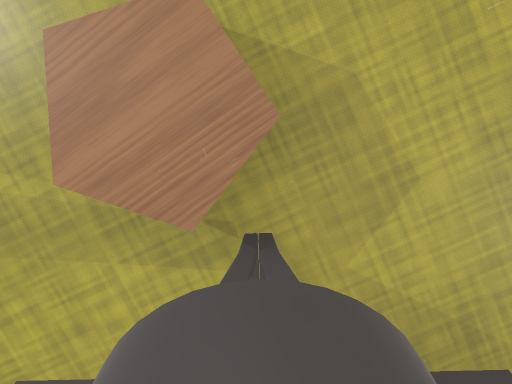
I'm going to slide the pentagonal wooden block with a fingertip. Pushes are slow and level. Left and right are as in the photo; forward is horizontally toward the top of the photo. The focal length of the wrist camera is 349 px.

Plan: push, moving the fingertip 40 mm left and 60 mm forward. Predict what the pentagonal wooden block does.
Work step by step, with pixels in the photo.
The push goes from (258, 256) to (166, 123).
In the photo, it goes mostly up.
The center of mass is at (167, 115). Projected to the push's height, it's at (175, 117).
The push's line passes left of the center of mass.
Pushing up, left of the center of mass, turns it clockwise.
Answer: It slides, and turns clockwise by about 20° (seen from above).

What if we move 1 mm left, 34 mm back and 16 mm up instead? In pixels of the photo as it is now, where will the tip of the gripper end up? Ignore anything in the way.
(256, 345)

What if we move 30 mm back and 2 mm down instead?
(258, 314)

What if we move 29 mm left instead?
(195, 256)

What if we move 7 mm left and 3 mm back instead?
(243, 261)

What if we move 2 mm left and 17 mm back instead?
(254, 291)

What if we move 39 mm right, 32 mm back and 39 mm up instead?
(367, 376)
